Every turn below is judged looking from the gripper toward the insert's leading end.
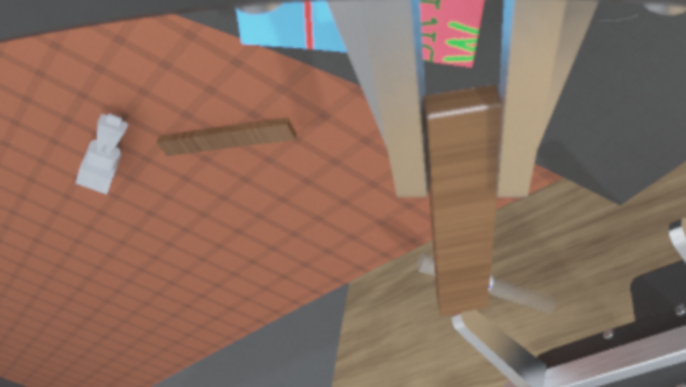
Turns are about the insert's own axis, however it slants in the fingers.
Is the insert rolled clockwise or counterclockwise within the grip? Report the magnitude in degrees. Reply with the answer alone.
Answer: counterclockwise, 12°
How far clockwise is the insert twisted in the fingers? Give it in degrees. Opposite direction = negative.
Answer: -12
